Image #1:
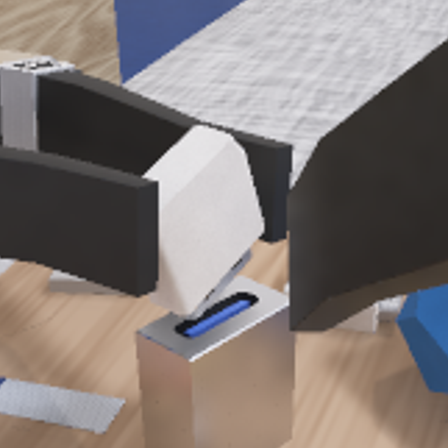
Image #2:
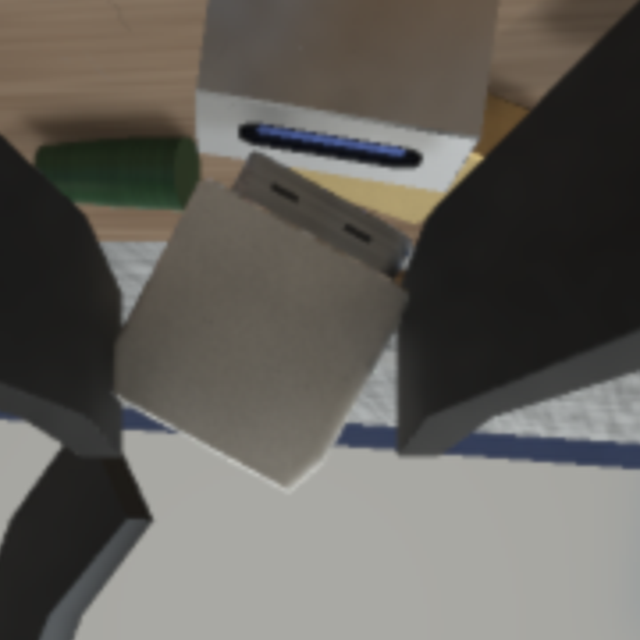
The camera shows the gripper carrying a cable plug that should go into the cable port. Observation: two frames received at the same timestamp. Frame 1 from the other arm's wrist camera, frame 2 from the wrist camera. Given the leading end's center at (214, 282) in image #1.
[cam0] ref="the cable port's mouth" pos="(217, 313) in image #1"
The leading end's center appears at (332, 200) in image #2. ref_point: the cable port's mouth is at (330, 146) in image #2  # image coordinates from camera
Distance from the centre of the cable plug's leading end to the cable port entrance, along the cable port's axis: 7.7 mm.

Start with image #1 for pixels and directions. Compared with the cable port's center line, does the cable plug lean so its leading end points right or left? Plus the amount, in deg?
11 degrees right

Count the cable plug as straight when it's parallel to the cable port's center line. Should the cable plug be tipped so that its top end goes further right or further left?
right

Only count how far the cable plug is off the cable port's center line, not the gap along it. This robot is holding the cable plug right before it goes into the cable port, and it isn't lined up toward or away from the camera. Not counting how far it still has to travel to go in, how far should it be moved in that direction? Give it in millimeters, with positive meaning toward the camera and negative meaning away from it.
+1.9 mm

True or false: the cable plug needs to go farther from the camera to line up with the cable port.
False

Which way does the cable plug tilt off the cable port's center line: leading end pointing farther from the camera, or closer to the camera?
farther

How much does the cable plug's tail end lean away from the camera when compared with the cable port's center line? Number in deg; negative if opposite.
-18

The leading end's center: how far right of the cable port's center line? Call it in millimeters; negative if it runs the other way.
-0.4

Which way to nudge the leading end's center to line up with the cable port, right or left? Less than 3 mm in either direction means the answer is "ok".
ok
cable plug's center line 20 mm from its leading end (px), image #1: (195, 223)
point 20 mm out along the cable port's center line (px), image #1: (215, 239)
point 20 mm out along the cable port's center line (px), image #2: (310, 294)
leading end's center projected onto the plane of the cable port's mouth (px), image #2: (339, 143)
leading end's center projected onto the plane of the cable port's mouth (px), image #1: (215, 309)

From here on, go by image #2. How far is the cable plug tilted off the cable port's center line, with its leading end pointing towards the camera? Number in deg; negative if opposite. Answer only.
+4

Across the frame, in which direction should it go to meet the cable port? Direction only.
left
